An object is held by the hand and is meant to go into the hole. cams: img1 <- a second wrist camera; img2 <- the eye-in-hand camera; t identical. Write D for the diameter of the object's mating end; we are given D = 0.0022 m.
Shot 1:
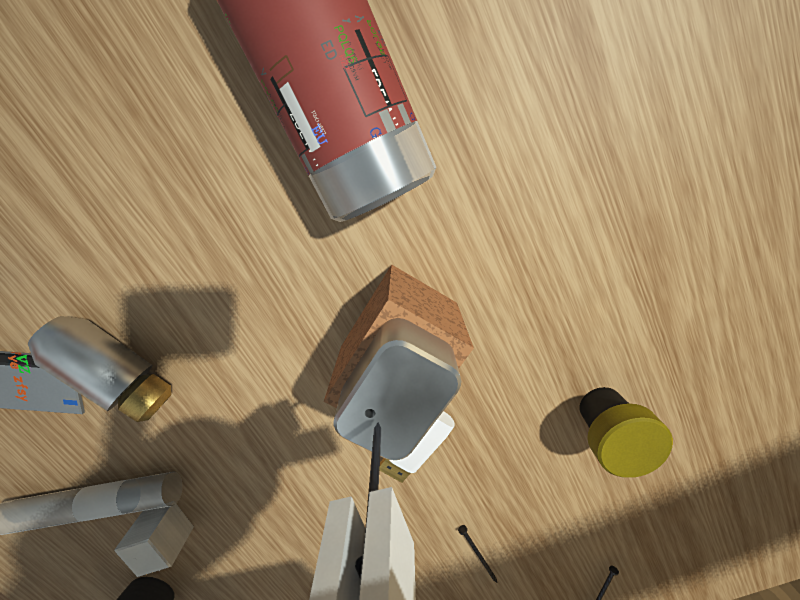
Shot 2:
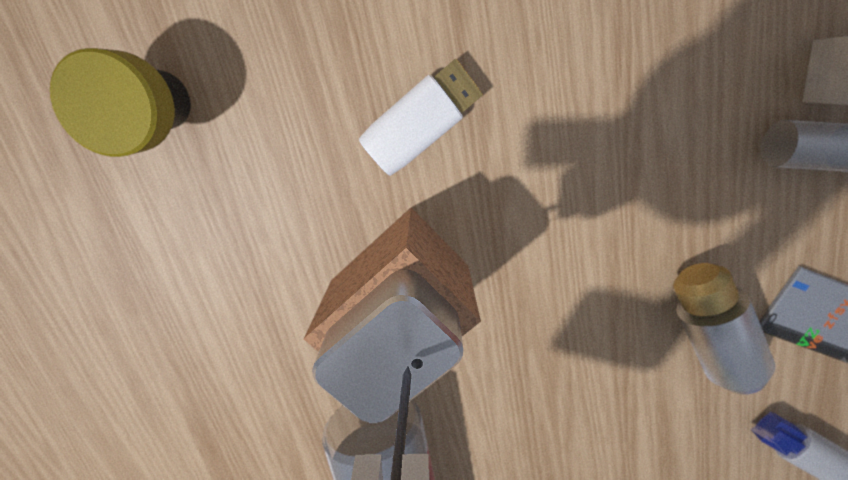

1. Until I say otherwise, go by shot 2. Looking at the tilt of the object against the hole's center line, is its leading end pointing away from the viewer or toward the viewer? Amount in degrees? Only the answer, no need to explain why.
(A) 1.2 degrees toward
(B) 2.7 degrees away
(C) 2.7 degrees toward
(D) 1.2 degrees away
C
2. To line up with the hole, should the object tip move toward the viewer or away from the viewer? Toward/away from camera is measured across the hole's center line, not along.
Away
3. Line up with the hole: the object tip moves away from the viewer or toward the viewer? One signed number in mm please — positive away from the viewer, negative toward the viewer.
+1.3
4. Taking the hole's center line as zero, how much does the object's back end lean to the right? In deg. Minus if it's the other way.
-1.6
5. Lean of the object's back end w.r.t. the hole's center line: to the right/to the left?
Left
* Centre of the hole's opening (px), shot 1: [369, 413]
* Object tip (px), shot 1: [378, 422]
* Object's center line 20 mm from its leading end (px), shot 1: [374, 472]
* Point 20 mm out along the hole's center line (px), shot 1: [363, 464]
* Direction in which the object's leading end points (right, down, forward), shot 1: [-0.01, -0.29, 0.96]
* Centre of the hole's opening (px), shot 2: [417, 363]
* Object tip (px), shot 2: [408, 366]
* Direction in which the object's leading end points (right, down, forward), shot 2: [0.03, -0.38, 0.92]
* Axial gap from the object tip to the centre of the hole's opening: 3.1 mm
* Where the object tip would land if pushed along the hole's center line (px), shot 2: [408, 359]
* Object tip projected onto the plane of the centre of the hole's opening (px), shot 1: [378, 415]
